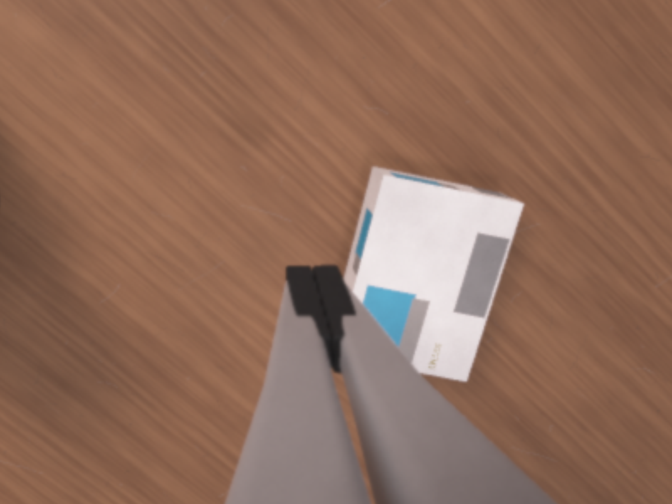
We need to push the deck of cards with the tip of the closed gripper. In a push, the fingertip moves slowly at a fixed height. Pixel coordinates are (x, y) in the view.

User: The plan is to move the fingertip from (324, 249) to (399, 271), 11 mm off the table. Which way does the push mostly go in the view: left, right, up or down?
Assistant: right

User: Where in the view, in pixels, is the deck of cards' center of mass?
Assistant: (419, 273)

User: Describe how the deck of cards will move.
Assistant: It slides along with almost no turn.
